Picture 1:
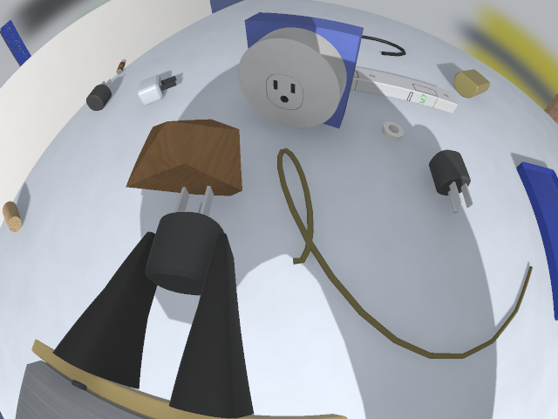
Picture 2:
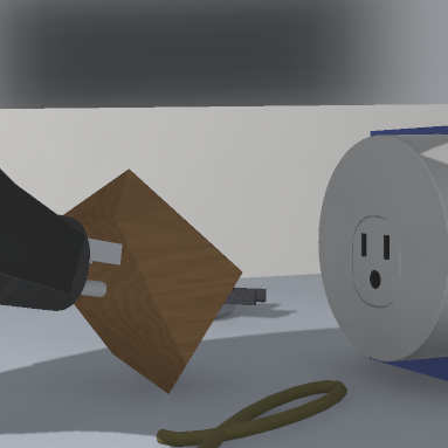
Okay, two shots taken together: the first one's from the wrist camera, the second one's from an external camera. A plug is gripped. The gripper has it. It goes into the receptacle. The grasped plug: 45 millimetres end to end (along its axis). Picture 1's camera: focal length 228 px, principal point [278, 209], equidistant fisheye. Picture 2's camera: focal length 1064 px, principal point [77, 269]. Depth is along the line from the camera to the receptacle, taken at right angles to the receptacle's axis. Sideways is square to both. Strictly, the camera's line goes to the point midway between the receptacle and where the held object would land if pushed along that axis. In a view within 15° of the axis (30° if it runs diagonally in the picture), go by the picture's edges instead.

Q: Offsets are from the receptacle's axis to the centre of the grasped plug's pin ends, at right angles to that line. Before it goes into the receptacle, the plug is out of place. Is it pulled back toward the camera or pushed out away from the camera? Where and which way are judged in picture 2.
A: Pushed out
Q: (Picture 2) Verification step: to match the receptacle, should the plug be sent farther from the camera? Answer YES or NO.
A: NO
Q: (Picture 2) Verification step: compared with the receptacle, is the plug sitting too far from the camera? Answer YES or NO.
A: YES
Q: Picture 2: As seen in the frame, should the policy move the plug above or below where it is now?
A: Below
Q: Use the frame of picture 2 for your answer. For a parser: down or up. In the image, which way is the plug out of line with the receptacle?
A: up
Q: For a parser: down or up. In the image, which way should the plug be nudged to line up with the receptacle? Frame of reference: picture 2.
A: down
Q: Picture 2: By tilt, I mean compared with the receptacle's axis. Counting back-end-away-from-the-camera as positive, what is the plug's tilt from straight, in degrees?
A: -23 degrees
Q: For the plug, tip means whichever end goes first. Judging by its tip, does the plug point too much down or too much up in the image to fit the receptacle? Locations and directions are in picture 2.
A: down
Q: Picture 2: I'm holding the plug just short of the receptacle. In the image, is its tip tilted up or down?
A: Down
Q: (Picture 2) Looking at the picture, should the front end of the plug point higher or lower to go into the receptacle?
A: higher
